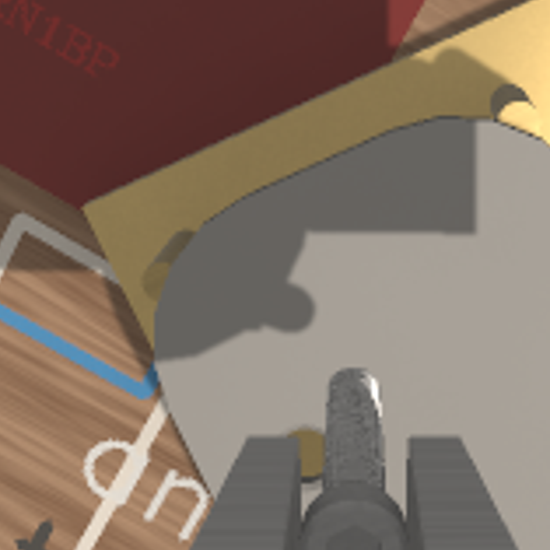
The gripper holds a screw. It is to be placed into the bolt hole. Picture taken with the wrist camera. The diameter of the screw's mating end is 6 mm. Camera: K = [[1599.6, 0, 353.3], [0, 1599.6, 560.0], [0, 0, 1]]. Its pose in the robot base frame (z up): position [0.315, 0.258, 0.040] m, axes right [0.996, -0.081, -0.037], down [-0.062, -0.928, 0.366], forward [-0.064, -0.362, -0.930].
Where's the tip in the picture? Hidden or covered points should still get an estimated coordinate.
[353, 391]
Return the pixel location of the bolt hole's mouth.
[305, 458]
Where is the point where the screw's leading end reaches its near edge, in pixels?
[358, 366]
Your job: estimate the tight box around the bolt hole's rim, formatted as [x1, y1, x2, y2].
[276, 431, 333, 485]
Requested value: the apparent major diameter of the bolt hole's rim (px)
57
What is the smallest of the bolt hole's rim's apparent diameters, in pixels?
54
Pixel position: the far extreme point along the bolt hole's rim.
[300, 484]
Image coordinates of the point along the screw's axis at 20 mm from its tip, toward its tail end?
[353, 458]
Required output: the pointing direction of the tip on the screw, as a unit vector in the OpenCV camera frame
[0.00, -0.42, 0.91]
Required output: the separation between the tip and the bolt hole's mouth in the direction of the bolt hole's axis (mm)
23
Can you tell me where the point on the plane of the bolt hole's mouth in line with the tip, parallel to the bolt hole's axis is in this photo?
[360, 341]
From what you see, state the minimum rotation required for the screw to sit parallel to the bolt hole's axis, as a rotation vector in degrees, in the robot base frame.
[-4, -2, 0]
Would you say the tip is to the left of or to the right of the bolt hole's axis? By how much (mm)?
4 mm right
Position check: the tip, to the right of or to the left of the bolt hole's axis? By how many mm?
4 mm right
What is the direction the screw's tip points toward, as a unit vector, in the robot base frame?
[-0.03, 0.06, -1.00]
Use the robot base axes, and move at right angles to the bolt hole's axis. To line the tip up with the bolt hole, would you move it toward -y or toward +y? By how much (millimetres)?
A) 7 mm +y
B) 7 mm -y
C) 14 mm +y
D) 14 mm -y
D
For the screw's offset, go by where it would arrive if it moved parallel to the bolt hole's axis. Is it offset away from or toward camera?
Toward
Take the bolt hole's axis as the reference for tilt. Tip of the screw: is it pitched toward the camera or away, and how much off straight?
Toward, 3°
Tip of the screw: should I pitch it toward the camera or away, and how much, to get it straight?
Away, 3°
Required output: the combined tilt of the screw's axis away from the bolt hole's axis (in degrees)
4
